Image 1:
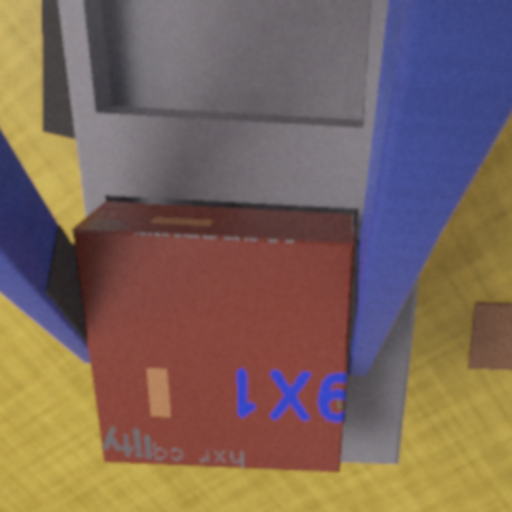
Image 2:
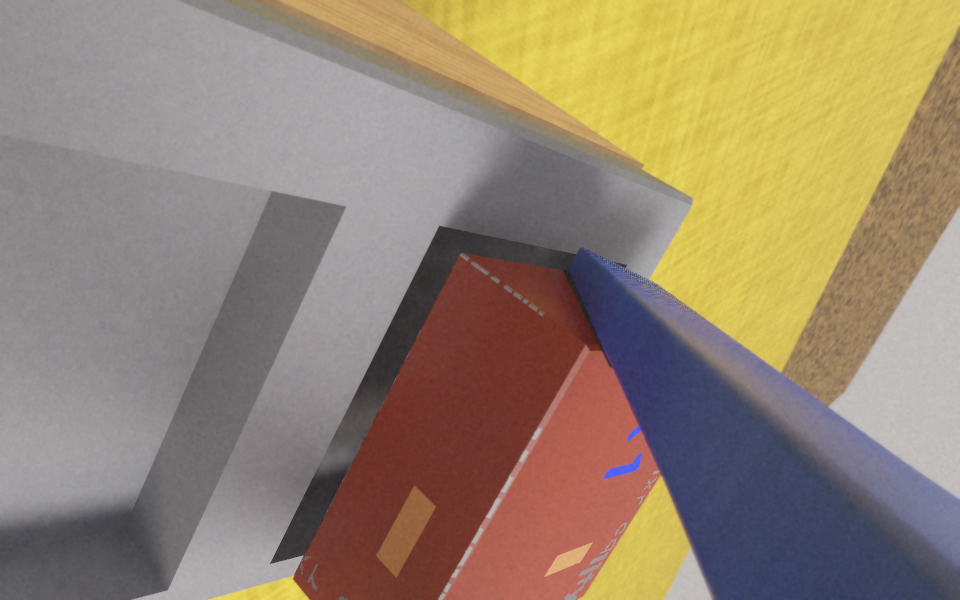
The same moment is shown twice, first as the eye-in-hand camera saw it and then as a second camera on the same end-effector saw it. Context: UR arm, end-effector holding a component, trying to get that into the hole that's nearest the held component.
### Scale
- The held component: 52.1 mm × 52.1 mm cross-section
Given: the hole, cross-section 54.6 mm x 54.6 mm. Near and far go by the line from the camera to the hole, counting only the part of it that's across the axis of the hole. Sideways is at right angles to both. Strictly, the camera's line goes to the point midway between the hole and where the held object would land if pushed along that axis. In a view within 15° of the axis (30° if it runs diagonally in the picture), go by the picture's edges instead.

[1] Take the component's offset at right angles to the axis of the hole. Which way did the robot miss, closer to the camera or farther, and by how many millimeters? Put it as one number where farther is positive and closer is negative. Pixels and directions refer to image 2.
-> -1.0 mm
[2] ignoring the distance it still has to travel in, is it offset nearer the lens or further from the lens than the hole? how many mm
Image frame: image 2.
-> nearer the lens, 1.0 mm
